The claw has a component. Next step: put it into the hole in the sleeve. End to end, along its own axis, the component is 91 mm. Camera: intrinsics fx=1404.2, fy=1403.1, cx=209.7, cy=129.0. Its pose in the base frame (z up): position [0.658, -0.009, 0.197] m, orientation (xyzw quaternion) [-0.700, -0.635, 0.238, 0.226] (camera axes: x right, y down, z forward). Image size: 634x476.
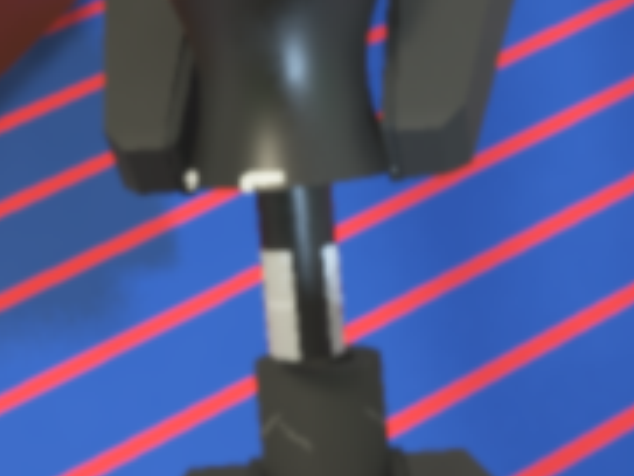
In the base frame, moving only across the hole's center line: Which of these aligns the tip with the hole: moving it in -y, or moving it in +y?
+y

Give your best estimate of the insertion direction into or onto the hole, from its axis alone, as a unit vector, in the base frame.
[0.75, 0.00, -0.67]

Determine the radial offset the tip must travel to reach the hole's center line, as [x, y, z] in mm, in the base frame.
[-4.1, 1.2, -4.6]

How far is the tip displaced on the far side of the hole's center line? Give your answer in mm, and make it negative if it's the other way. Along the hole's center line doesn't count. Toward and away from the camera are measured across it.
-6

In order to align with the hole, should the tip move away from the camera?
yes

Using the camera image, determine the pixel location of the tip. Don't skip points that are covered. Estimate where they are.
(307, 350)

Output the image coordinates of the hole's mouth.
(317, 358)

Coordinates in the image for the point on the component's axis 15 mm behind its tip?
(292, 175)

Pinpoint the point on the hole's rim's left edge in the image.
(279, 361)

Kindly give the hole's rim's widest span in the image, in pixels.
75

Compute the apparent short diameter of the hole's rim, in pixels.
17

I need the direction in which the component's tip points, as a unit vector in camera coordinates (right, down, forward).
[0.09, 0.99, 0.06]

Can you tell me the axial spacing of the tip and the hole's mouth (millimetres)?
2

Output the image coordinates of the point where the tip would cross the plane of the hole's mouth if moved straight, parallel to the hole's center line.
(309, 375)

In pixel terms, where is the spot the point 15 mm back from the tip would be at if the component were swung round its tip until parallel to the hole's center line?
(292, 175)

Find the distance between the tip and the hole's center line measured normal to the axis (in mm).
6
